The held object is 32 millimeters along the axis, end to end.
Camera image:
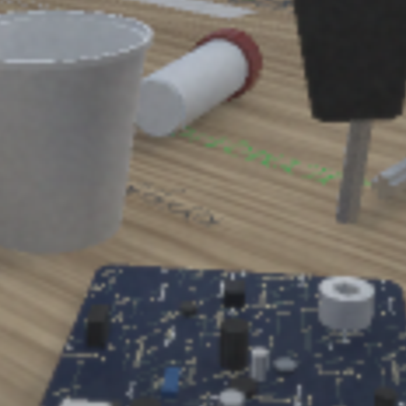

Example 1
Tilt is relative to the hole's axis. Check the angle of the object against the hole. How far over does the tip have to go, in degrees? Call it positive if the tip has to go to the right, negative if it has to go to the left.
+4°

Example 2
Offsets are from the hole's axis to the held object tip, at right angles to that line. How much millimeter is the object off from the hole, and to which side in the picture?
1.2 mm to the left

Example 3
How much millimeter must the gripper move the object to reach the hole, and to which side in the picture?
1.2 mm to the right
